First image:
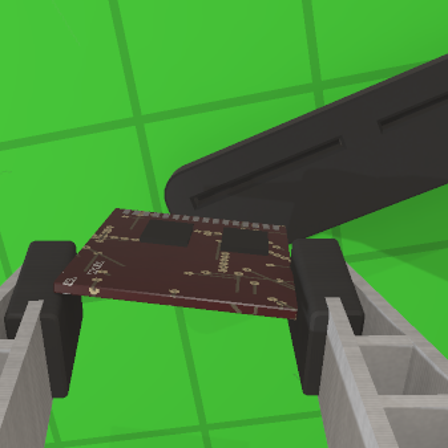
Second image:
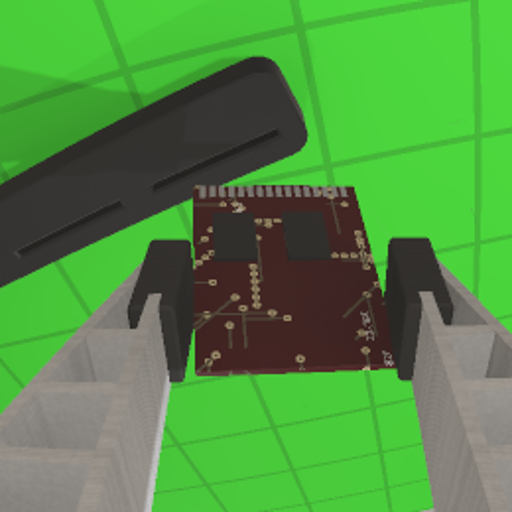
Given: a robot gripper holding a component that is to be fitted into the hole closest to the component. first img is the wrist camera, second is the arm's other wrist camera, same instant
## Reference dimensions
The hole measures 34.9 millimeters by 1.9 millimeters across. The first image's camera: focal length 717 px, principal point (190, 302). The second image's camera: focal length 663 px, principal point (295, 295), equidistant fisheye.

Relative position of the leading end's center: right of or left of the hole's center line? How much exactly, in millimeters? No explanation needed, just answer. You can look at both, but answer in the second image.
13.5 mm right

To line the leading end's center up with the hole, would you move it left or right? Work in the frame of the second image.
Left

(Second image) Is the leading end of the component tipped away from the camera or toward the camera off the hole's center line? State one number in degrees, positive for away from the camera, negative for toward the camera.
-1

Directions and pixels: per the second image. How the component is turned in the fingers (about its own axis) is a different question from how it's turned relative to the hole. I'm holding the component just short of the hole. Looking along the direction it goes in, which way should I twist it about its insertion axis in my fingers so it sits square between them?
Counterclockwise

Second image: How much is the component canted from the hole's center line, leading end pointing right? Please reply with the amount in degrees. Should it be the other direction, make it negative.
0

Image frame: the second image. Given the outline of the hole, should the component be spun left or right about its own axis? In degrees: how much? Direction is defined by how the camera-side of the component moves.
29° left

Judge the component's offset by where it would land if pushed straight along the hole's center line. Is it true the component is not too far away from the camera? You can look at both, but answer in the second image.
Yes
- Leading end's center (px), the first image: (199, 220)
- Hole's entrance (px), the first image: (266, 173)
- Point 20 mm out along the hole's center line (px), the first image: (266, 192)
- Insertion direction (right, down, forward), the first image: [0.09, -0.36, 0.93]
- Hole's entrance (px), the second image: (212, 162)
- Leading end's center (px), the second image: (274, 187)
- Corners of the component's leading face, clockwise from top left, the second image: (193, 185), (353, 185), (352, 191), (193, 191)
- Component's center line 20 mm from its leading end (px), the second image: (283, 253)
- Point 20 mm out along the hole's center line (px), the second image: (214, 216)
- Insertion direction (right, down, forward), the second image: [-0.12, -0.74, 0.66]
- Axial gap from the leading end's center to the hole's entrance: 19.3 mm
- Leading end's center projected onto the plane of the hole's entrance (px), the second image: (266, 137)
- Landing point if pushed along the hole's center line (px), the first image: (206, 199)
